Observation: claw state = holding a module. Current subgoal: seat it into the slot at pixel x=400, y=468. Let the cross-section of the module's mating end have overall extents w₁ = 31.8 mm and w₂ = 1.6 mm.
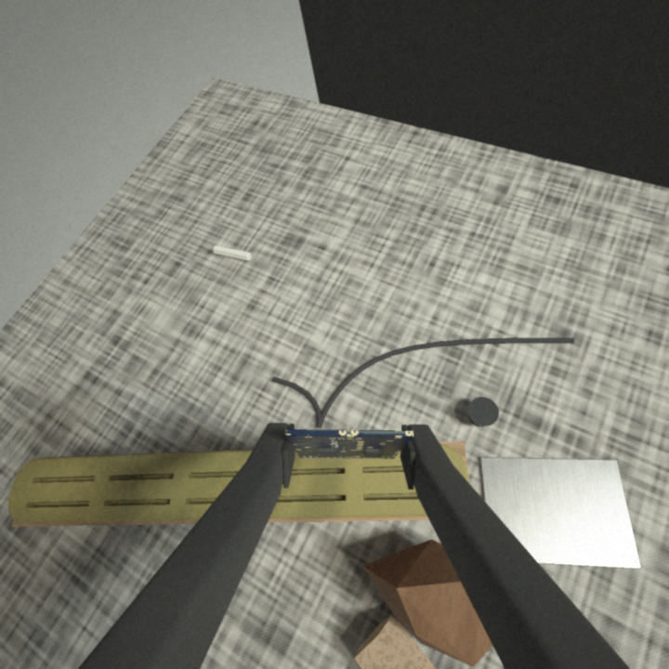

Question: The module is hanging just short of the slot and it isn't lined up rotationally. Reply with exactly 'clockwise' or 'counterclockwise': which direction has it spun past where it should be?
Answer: clockwise
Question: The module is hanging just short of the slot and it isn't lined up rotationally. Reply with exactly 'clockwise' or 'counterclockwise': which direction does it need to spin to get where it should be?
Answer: counterclockwise
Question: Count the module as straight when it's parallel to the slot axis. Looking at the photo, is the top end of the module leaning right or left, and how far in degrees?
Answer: Right, 8°
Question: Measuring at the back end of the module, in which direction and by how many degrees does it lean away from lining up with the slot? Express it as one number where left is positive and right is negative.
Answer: -8°
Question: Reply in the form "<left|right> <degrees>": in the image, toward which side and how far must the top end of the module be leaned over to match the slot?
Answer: left 8
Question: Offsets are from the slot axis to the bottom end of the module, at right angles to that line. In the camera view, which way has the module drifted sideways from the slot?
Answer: To the left
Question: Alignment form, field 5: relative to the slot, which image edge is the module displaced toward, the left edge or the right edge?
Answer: Left edge
